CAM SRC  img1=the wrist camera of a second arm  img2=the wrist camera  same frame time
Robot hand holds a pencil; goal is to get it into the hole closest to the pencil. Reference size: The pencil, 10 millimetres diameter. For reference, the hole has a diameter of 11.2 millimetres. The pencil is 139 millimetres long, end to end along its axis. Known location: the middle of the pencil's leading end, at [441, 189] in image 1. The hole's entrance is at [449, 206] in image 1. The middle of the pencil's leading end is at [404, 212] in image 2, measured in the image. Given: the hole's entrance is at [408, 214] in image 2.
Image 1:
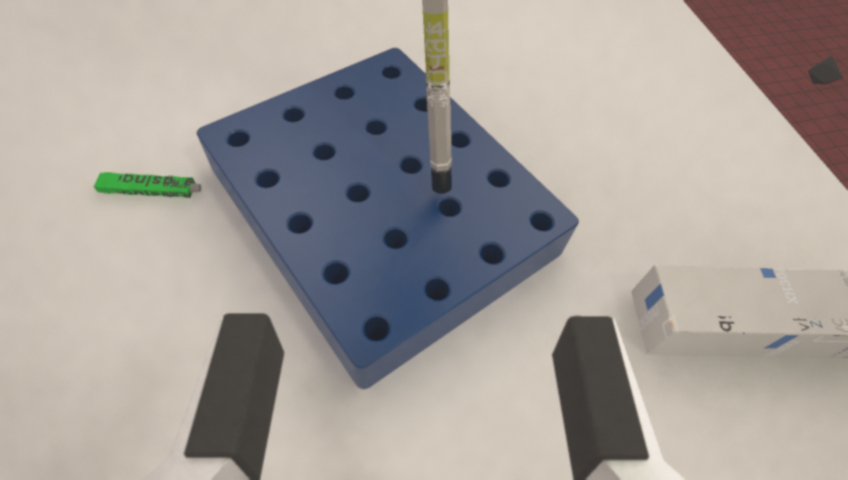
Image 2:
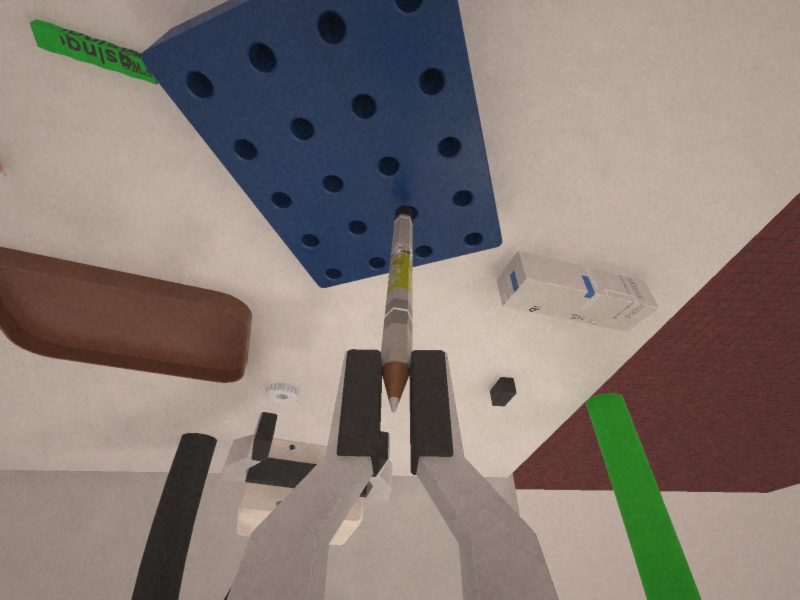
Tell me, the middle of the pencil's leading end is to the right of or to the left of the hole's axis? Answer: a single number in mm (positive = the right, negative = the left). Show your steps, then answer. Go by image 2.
Leading end at [404, 212], hole at [408, 214]
Gap along the axis ≈ 6.7 mm
Pushed straight in, it lands at [403, 205]
Its miss has a component of 4.0 px to the left
Scale that way ≈ 1.7 px/mm
Offset = 4.0 / 1.7 = 2.4 mm
Answer: -2.4
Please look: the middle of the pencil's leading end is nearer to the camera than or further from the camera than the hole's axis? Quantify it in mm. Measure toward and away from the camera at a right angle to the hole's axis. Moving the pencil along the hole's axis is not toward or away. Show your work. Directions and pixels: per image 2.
Image 2: leading end at [404, 212], hole at [408, 214]
Image 1: leading end at [441, 189], hole at [449, 206]
Let g be the gap along the axis, d the offset away from image 2's camera, and s the offset to the right in image 2
s ≈ -2.3 mm
In image 2 it looks -1.0 mm out along the axis: 0.62 g + 0.78 d + 0.01 s = -1.0
In image 1 it looks 7.8 mm out along the axis: 0.6 g - 0.71 d + 0.38 s = 7.8
Solving: g = 6.7 mm, d = -6.6 mm
Answer: nearer, 6.6 mm
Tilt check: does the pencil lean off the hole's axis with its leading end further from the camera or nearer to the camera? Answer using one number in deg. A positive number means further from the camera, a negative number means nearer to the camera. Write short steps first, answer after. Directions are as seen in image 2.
If it were straight, the pencil would be seen about 38° from end-on
It's seen about 22° from end-on
Its rear end leans 38 - 22 = 16° nearer to the camera, so its leading end points further from the camera
Answer: 16
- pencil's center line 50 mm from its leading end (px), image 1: [438, 95]
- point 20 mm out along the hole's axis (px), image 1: [453, 181]
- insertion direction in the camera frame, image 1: [-0.06, 0.54, 0.84]
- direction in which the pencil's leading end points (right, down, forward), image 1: [0.05, 0.74, 0.67]
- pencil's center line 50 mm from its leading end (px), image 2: [401, 253]
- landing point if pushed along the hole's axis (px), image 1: [440, 197]
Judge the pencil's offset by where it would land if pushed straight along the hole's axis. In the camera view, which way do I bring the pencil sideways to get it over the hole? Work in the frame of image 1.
To the right
